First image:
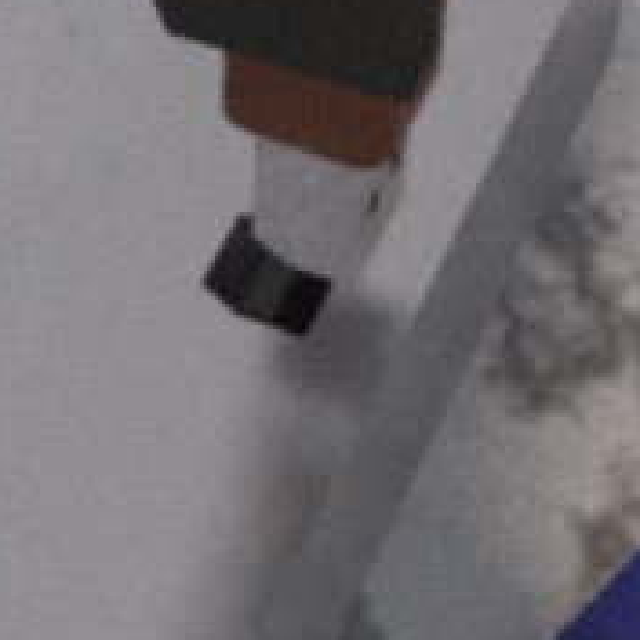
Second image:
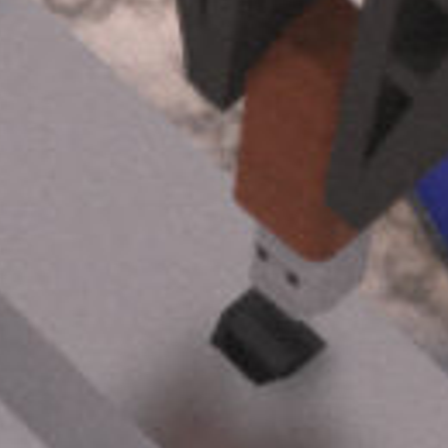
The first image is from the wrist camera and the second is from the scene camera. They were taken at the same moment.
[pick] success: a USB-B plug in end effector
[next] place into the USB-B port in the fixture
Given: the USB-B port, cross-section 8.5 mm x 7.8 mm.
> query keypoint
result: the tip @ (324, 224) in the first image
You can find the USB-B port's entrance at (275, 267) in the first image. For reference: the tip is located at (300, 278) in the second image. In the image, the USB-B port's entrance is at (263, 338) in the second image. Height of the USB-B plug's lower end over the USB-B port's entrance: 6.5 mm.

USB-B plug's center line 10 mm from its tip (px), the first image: (331, 115)
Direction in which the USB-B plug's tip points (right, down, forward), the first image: [-0.09, 0.67, 0.73]
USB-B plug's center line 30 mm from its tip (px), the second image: (332, 69)
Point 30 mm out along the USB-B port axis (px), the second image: (310, 165)
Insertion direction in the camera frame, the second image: [-0.02, 0.57, 0.82]
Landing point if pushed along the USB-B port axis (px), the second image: (291, 314)
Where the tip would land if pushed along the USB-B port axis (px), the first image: (327, 284)
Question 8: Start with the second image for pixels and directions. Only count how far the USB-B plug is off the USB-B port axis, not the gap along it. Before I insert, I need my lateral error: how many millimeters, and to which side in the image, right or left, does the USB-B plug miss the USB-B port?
2 mm, right
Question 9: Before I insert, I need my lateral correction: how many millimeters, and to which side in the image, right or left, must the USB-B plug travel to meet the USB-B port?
2 mm, left
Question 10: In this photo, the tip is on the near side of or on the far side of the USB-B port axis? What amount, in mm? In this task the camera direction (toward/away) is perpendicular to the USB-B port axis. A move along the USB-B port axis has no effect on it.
Far side, 3 mm
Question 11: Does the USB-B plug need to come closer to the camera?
Yes.
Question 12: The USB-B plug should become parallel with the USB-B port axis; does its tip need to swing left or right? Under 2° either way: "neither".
Left
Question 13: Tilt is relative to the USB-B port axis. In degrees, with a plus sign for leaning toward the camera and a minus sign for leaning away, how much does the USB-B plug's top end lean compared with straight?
-4°
